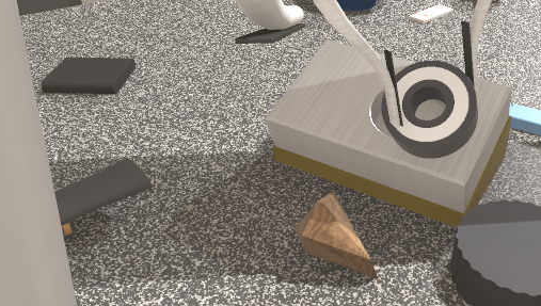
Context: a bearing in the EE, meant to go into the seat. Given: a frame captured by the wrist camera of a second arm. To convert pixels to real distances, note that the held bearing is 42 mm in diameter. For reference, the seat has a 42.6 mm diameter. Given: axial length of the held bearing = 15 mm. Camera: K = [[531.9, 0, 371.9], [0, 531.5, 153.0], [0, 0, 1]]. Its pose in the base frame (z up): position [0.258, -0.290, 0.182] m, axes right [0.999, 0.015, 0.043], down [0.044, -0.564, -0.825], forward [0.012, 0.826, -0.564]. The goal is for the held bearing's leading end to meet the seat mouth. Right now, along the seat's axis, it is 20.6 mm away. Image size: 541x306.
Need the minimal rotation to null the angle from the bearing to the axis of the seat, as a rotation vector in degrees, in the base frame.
[-20, 7, -1]
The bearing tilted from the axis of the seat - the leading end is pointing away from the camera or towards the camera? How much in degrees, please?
Away, 20°
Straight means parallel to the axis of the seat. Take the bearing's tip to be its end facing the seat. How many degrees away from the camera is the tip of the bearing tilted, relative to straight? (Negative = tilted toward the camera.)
20°
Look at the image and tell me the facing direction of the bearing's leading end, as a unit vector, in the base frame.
[0.25, 0.60, -0.75]
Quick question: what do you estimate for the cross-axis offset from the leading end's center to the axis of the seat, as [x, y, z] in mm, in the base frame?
[-10.7, 23.3, 5.9]
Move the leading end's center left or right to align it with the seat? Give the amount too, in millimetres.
Left, 10.1 mm
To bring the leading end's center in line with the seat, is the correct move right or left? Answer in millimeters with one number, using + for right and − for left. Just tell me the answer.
-10.1
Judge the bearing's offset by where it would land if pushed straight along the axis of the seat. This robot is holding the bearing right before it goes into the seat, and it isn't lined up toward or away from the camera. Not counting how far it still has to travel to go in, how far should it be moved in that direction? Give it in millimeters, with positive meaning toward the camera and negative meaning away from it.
-24.2 mm
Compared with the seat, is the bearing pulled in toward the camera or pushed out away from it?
Pulled in
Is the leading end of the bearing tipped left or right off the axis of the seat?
Right
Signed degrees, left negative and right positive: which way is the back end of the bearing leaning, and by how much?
-7°
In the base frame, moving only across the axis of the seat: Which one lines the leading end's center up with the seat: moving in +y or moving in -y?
+y
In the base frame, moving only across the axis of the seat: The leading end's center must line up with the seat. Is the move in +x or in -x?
-x
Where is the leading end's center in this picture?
(432, 115)
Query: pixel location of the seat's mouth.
(410, 108)
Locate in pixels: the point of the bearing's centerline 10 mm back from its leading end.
(429, 107)
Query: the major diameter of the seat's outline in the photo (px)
81 px
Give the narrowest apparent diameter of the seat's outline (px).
60 px
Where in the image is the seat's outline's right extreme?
(451, 104)
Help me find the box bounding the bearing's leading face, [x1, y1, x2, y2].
[387, 74, 478, 158]
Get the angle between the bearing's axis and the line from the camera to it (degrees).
22°
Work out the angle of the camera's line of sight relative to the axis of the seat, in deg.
42°
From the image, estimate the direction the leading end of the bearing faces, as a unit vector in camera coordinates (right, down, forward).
[0.23, 0.29, 0.93]
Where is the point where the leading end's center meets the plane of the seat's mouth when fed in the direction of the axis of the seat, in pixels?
(433, 142)
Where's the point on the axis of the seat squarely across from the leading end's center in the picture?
(408, 80)
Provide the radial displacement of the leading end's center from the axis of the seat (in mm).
26.3 mm
